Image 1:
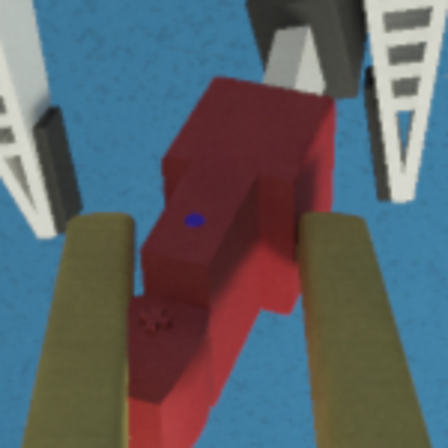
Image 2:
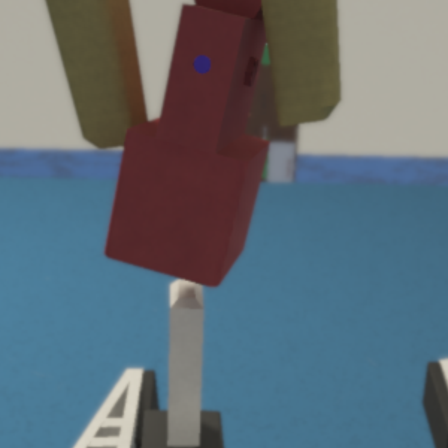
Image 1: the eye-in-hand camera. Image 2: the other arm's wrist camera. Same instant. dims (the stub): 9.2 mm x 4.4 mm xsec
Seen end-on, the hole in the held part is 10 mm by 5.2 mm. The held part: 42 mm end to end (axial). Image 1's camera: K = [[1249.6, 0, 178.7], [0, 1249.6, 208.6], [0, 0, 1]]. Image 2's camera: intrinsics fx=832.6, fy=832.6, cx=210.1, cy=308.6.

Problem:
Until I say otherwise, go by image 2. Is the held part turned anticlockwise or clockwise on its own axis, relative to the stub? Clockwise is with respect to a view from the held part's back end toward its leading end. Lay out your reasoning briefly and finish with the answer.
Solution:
Across its leading end, its midline runs from (125, 238) to (232, 268)
Matched to the stub, that would run from (122, 242) to (232, 264)
So it's rolled about 14° clockwise
Answer: Clockwise
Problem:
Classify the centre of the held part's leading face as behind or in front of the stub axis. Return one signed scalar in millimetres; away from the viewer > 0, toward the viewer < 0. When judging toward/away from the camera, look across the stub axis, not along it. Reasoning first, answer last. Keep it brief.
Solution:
Image 2: leading end at (178, 253), stub at (186, 288)
Image 1: leading end at (273, 152), stub at (278, 152)
Let g be the gap along the axis, d the offset away from image 2's camera, and s the offset to the right in image 2
s ≈ -1.2 mm
In image 2 it looks 4.4 mm out along the axis: 0.94 g + 0.34 d = 4.4
In image 1 it looks 0.2 mm out along the axis: 0.59 g + 0.74 d + 0.32 s = 0.2
Solving: g = 6.2 mm, d = -4.1 mm
Answer: -4.1
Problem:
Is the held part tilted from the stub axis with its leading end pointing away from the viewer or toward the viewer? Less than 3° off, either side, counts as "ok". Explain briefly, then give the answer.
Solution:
If it were straight, the held part would be seen about 72° from end-on
It's seen about 73° from end-on
Its back end leans 73 - 72 = 1° away from the viewer, so its leading end points toward the viewer
Answer: ok
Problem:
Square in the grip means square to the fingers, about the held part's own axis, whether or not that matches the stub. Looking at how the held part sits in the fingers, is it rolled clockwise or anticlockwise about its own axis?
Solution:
Anticlockwise
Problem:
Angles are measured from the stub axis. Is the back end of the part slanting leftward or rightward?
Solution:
It slants rightward.
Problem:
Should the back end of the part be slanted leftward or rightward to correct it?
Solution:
It should be slanted leftward.
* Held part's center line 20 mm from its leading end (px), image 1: (212, 267)
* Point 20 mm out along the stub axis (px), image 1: (253, 259)
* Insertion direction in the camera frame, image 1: [0.20, -0.61, 0.76]
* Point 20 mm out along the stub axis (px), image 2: (190, 139)
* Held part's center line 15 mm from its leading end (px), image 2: (203, 137)
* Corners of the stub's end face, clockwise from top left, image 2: (178, 279), (194, 279), (195, 297), (178, 297)
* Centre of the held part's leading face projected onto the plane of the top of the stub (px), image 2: (177, 299)
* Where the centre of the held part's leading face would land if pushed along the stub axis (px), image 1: (281, 121)
